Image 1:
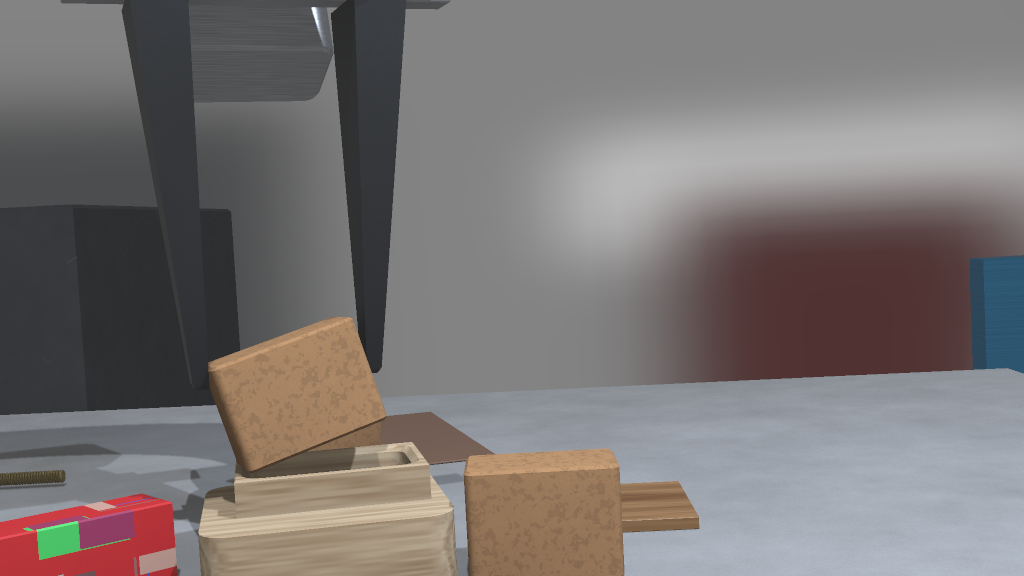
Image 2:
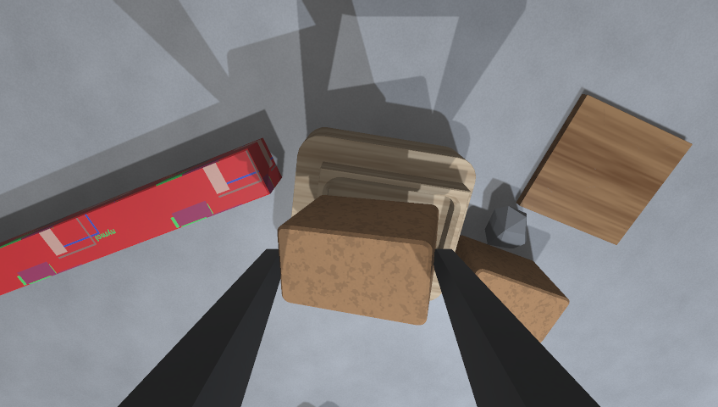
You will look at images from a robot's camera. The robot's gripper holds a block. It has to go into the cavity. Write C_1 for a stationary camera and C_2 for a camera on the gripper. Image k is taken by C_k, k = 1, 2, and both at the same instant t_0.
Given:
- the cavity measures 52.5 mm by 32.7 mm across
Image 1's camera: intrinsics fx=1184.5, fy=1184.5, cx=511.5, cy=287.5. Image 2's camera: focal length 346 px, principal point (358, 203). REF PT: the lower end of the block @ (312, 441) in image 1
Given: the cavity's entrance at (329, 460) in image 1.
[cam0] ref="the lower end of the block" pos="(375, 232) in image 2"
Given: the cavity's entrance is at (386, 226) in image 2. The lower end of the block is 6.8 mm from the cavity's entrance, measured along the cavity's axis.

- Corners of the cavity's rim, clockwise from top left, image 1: (248, 458), (402, 444), (415, 462), (247, 478)
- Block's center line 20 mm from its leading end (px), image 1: (291, 384)
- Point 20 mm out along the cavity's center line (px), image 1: (325, 400)
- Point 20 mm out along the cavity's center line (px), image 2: (391, 250)
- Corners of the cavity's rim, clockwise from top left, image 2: (329, 179), (458, 199), (439, 269), (319, 252)
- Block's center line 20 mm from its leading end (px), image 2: (362, 254)
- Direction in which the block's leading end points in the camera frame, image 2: [0.27, -0.30, 0.92]
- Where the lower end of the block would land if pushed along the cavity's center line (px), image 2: (374, 225)
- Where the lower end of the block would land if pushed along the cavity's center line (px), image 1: (313, 462)
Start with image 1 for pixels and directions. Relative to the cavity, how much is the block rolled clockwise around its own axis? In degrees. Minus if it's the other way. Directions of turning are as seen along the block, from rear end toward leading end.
-9.1
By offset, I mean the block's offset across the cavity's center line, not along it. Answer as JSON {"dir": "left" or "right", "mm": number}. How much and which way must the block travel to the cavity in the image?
{"dir": "right", "mm": 5}
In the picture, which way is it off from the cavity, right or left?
left
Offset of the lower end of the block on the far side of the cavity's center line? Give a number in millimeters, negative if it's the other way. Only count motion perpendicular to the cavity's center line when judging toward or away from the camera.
0
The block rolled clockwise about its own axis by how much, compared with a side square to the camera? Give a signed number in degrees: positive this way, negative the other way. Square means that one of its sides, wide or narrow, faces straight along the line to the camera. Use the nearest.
-8.3
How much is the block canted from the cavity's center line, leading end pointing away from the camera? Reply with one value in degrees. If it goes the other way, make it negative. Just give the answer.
0.4
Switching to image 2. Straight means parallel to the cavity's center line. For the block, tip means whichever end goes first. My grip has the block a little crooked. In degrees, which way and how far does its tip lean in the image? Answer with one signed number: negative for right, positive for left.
-14.9°
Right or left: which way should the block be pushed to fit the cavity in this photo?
It should be pushed to the right.
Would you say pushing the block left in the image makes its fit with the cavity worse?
Yes
